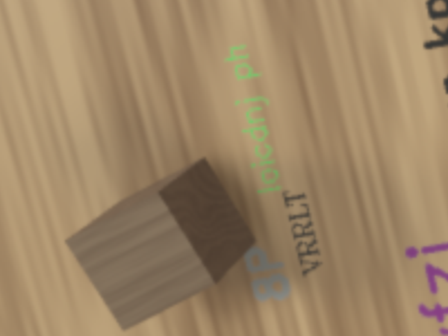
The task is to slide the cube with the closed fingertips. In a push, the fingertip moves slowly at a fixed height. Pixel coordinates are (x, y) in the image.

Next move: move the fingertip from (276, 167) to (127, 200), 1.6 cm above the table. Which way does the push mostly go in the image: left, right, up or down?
left

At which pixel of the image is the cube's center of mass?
(165, 241)

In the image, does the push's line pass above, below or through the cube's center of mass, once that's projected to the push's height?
Above it

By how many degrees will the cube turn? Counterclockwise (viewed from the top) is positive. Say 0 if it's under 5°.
53
